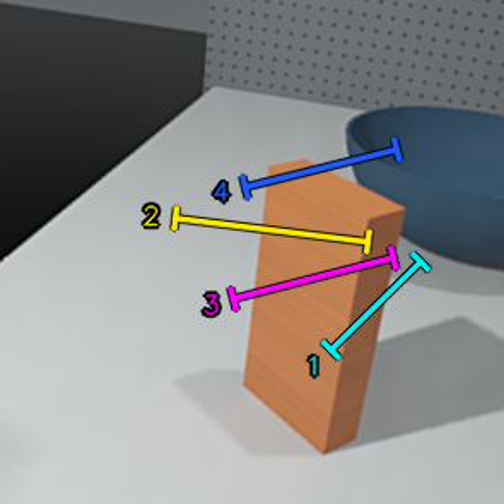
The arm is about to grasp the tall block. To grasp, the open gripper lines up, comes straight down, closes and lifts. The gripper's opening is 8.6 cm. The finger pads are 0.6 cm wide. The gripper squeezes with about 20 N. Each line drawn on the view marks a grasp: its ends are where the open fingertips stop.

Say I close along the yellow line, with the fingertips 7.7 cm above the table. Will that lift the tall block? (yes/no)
no
